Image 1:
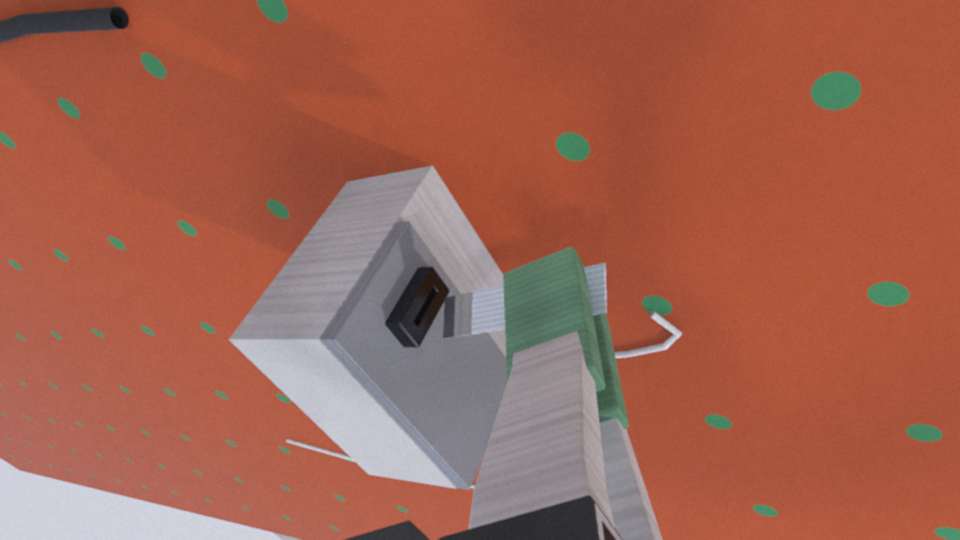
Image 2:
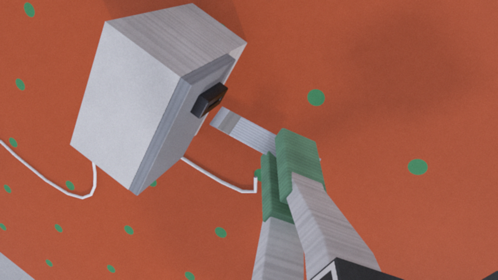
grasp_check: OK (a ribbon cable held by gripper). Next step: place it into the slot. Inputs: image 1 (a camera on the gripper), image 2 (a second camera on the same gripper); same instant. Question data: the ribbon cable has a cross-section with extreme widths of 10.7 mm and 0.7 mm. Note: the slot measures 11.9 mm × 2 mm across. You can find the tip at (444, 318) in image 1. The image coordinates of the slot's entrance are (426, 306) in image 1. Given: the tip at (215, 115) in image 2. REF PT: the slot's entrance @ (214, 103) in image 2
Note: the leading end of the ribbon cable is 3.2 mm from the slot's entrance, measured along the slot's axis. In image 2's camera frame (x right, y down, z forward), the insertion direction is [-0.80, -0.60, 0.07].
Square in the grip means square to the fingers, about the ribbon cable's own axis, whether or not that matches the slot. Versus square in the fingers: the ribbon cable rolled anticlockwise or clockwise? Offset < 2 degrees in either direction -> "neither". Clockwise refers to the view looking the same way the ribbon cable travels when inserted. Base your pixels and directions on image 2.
anticlockwise
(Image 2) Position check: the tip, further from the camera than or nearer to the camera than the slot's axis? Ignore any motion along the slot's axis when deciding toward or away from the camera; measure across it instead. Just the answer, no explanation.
further
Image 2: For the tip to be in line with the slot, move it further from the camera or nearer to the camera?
nearer
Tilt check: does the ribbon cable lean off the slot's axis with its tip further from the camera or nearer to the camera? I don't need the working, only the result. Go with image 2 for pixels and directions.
further
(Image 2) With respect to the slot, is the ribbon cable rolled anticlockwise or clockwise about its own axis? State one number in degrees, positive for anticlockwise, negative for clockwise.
+30
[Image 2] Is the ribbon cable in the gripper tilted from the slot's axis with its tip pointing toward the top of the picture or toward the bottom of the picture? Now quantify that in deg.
down, 8 degrees
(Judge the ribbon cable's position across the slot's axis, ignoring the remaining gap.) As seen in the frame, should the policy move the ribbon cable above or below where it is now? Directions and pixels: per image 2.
Above
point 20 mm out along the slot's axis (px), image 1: (490, 304)
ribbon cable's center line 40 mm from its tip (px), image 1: (570, 294)
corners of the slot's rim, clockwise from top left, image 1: (434, 286), (437, 291), (418, 326), (414, 321)
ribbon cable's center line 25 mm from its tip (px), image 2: (265, 141)
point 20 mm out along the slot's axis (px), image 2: (251, 130)
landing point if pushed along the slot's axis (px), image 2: (210, 111)
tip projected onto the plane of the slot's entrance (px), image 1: (435, 318)
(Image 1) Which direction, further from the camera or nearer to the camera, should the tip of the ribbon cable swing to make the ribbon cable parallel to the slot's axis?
nearer
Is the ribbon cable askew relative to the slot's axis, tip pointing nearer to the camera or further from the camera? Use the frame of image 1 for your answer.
further
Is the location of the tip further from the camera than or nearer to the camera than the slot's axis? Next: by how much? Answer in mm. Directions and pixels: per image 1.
further, 3 mm
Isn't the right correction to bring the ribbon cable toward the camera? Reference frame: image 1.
Yes
